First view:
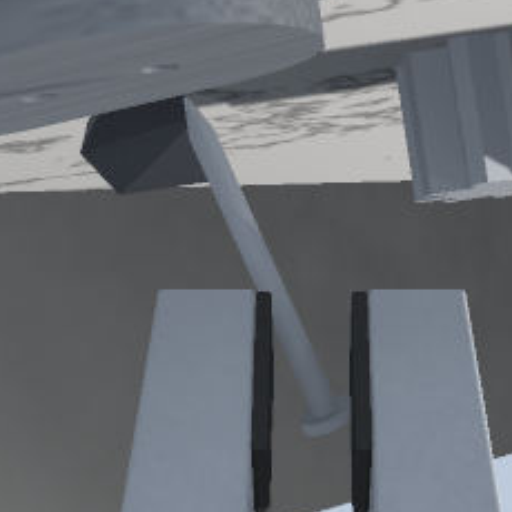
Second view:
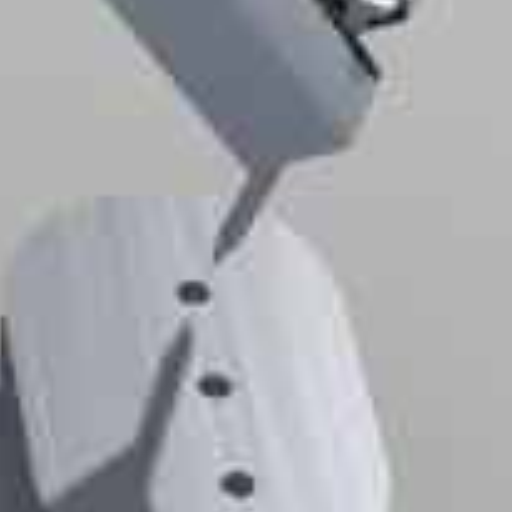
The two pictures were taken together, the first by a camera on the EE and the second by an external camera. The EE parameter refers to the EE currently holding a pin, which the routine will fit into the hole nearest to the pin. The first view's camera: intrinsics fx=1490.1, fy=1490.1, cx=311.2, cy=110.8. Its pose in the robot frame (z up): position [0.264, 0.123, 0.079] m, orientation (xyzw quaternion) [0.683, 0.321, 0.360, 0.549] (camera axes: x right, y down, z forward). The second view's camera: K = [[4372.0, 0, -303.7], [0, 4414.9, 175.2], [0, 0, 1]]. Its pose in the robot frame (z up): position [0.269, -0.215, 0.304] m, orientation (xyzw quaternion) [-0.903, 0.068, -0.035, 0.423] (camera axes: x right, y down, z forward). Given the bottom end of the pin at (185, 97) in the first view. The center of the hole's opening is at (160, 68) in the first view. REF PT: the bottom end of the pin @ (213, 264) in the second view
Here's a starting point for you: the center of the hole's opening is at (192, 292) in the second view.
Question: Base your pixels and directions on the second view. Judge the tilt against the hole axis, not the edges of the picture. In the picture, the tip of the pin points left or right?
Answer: left
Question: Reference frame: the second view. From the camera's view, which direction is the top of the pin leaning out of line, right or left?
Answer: Right
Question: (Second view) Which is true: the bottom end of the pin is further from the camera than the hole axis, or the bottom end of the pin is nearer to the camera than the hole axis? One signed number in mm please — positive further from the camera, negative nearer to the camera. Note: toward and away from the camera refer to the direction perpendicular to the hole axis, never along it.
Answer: 1.2
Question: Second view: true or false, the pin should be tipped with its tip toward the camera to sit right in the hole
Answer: false
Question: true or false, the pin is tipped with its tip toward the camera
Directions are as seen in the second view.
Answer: true
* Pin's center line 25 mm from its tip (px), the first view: (311, 379)
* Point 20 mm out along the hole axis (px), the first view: (194, 329)
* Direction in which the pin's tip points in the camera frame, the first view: [-0.39, -0.90, -0.18]
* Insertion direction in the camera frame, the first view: [-0.14, -0.98, 0.14]
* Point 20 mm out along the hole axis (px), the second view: (211, 107)
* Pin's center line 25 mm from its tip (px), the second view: (350, 28)
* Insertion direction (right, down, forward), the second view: [-0.01, 0.77, 0.64]
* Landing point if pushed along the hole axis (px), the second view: (211, 285)
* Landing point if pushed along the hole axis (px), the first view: (181, 68)
